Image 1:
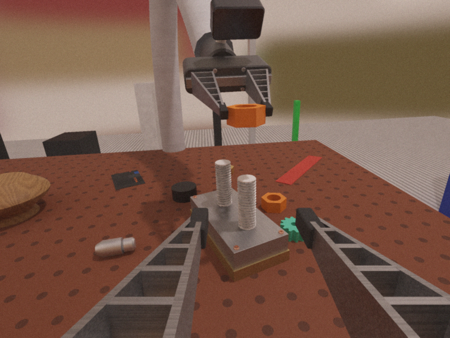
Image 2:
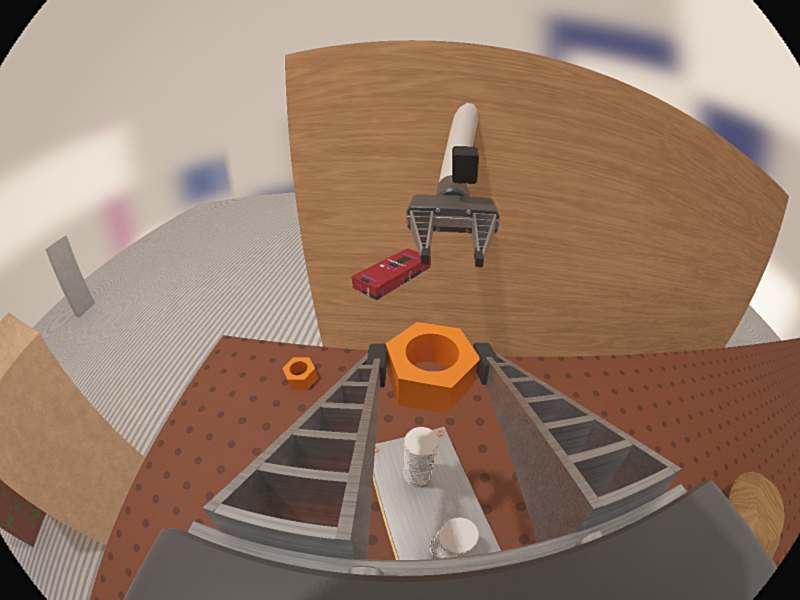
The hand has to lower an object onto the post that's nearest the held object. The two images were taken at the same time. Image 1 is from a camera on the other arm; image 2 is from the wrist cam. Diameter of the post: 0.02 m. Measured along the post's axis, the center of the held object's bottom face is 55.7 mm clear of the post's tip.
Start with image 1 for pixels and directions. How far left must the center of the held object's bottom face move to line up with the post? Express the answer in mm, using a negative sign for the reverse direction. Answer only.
0
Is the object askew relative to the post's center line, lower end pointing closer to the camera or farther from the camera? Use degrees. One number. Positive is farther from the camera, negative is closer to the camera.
0
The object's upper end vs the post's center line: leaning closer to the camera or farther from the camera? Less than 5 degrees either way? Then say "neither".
neither
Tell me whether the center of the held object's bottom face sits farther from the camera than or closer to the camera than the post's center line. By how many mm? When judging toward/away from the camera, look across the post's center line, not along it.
0 mm
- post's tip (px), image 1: (246, 177)
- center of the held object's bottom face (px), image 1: (245, 124)
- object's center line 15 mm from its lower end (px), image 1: (245, 108)
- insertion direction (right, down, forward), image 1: [0.04, 0.93, 0.36]
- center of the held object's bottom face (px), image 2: (429, 379)
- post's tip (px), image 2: (421, 440)
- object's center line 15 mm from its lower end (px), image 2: (432, 355)
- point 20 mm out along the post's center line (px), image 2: (424, 423)
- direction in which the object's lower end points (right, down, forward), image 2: [0.00, 0.82, 0.57]
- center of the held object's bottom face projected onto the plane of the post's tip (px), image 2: (421, 440)
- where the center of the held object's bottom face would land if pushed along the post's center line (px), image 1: (246, 177)
